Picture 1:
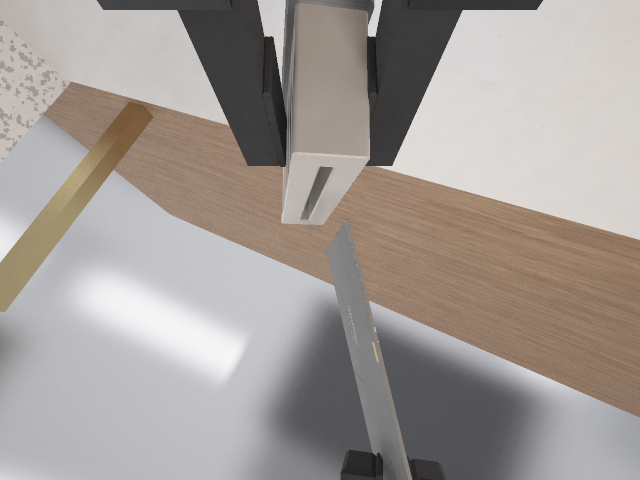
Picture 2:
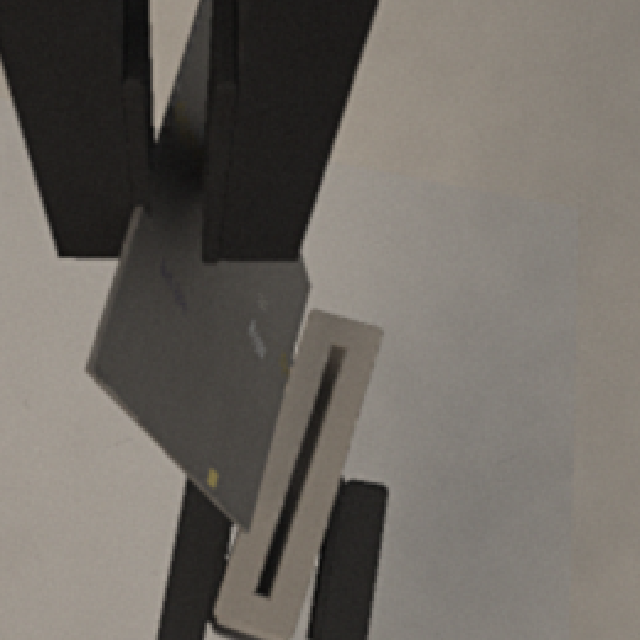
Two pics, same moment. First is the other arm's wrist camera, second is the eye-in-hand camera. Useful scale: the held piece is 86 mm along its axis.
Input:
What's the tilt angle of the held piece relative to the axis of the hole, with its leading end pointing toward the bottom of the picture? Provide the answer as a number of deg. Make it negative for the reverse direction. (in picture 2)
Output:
+4
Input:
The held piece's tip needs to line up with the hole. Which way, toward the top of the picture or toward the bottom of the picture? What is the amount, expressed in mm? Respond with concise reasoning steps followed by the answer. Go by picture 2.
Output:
Leading end at (279, 406), hole at (302, 466)
Gap along the axis ≈ 9.4 mm
Pushed straight in, it lands at (276, 418)
Its miss has a component of 47.5 px toward the top of the picture
Scale that way ≈ 4.59 px/mm
Offset = 47.5 / 4.59 = 10.3 mm
Answer: 10.3 mm down
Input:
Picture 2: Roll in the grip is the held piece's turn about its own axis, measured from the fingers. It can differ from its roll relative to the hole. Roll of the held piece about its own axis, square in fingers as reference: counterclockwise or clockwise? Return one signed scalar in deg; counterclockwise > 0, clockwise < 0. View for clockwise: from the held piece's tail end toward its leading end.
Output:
-15
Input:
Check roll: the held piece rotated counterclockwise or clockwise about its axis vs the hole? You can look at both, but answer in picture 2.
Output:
Counterclockwise
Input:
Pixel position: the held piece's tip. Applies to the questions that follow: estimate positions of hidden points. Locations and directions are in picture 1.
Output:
(334, 237)
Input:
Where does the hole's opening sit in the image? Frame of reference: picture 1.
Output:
(312, 200)
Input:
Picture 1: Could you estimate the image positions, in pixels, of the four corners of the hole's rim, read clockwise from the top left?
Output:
(320, 167), (334, 168), (308, 220), (300, 220)
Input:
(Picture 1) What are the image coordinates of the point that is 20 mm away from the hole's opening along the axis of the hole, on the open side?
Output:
(311, 266)
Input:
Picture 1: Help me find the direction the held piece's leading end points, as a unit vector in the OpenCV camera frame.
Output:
[-0.22, -0.97, 0.14]
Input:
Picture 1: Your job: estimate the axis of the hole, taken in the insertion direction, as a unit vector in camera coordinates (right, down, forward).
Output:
[0.01, -0.99, 0.16]
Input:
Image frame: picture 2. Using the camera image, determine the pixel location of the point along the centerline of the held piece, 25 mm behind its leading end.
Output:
(256, 358)
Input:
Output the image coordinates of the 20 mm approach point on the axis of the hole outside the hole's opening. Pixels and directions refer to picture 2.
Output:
(311, 442)
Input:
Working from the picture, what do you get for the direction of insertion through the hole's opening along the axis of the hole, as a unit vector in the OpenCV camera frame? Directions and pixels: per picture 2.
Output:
[0.03, 0.24, 0.97]
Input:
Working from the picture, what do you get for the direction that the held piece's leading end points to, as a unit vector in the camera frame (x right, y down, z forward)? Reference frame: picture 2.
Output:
[0.25, 0.30, 0.92]
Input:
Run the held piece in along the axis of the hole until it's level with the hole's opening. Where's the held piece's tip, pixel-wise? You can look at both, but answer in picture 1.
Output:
(334, 208)
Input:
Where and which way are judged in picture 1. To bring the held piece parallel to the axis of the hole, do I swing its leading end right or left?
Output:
Right
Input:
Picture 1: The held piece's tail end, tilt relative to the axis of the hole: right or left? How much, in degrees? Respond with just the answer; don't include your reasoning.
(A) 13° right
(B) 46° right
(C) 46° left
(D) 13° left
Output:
A
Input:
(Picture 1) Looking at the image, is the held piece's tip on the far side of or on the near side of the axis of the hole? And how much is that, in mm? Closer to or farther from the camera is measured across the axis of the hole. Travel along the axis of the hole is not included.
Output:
9.3 mm to the far side
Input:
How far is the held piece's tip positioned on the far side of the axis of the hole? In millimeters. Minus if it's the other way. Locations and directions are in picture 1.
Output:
+9.3
